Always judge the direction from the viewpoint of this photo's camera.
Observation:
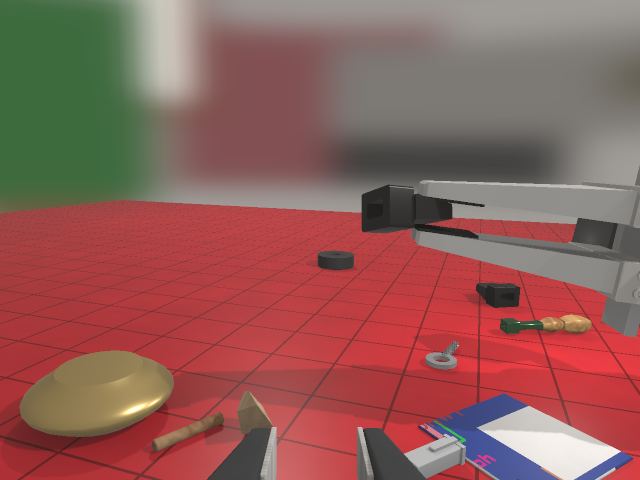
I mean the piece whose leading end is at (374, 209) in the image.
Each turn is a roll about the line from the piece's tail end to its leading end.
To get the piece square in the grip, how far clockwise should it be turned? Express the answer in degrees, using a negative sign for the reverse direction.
17.2
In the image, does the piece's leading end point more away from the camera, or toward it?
toward
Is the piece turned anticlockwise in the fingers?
yes
